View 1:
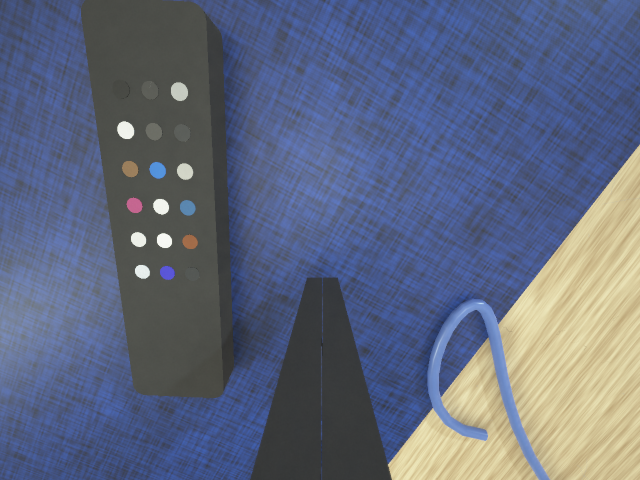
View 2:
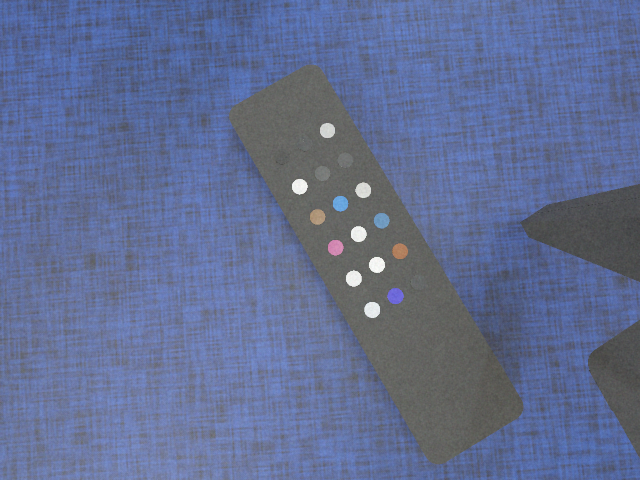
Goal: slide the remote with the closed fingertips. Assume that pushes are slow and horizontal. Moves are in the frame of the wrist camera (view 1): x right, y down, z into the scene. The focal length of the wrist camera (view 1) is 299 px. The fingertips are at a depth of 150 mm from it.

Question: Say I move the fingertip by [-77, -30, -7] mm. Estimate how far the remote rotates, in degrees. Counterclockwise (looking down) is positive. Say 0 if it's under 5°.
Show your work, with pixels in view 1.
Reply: The push goes from [322, 282] to [162, 222].
In view 1, it goes mostly left.
The center of mass is at [173, 227].
The push's line passes through the center of mass.
Pushing left, through the center of mass, slides it with almost no turn.
Answer: 0
